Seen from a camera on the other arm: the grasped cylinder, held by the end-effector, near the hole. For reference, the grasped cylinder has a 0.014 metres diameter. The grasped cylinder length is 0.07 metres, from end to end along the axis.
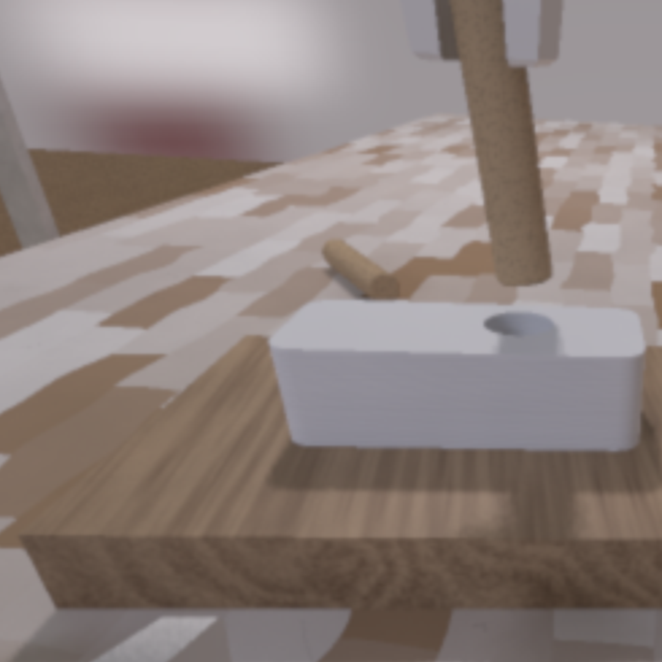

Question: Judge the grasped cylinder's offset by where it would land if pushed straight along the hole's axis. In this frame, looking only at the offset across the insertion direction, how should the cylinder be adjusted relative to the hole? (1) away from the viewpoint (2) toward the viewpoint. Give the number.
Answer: 2
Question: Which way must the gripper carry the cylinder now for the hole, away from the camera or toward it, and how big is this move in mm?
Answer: Toward the camera, 4.3 mm.
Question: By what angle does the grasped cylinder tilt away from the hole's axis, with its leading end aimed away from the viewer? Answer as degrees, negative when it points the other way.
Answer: -2.4
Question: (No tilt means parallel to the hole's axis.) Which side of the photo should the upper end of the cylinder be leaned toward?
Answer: The right.
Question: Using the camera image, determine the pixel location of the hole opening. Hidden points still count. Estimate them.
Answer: x=519, y=323
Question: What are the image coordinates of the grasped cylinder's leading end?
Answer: x=525, y=280
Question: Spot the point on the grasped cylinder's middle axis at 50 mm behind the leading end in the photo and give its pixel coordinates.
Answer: x=490, y=42
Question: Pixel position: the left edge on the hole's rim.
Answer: x=483, y=323
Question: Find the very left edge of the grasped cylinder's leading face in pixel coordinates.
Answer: x=501, y=282
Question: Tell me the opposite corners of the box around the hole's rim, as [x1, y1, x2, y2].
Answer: [483, 311, 554, 335]
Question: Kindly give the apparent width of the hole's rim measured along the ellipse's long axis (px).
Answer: 71 px
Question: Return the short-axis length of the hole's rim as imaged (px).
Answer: 24 px
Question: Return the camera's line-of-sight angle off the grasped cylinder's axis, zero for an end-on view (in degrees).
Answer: 76.4 deg
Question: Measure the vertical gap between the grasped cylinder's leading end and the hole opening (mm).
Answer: 9.5 mm
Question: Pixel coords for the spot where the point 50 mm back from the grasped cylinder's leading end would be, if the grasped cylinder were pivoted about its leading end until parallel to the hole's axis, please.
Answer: x=518, y=42
